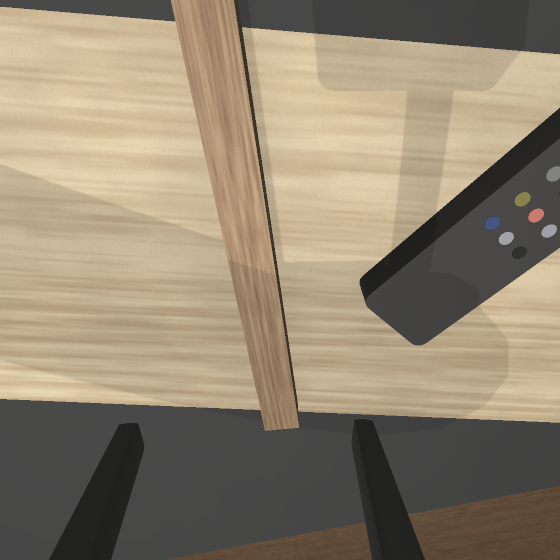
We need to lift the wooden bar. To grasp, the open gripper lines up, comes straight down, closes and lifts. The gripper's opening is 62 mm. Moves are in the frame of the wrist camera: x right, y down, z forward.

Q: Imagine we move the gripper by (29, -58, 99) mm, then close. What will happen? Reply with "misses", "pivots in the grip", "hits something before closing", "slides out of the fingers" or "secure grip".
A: hits something before closing
